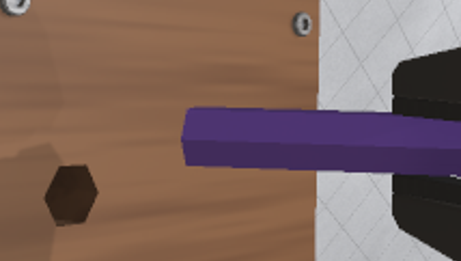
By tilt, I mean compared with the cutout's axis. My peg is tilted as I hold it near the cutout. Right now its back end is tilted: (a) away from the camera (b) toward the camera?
a
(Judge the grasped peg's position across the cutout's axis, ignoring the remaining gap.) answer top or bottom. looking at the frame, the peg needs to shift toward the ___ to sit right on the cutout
bottom
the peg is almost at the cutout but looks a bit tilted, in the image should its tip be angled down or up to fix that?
its tip should be angled up.
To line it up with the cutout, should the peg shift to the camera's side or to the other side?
the camera's side
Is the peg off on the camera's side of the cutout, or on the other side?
the other side
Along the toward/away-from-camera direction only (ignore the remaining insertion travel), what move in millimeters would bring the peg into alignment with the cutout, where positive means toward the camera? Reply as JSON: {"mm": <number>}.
{"mm": 2.7}
